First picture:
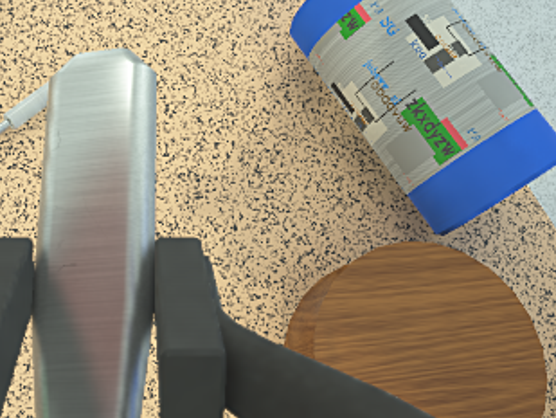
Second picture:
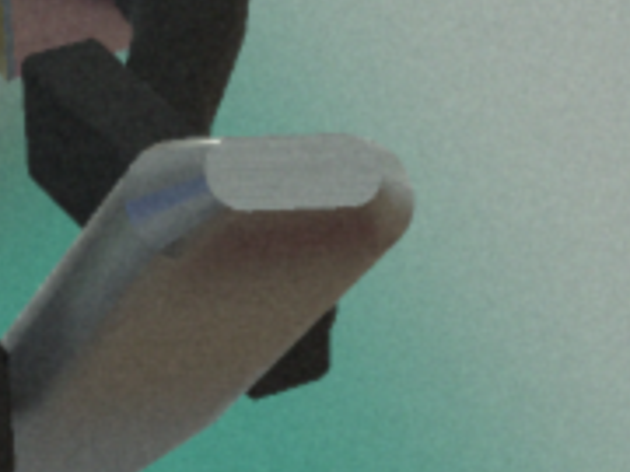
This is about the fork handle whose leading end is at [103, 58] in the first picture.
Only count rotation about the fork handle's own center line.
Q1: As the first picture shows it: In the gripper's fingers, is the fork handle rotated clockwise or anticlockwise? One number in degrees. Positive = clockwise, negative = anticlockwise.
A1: -14

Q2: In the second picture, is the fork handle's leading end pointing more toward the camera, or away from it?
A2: toward

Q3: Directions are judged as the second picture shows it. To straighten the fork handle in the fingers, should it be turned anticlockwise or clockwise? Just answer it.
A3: anticlockwise

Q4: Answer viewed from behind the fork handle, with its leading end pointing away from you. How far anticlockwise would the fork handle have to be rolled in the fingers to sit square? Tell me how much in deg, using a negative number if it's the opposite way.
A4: -14

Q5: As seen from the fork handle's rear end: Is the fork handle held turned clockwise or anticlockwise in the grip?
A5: anticlockwise
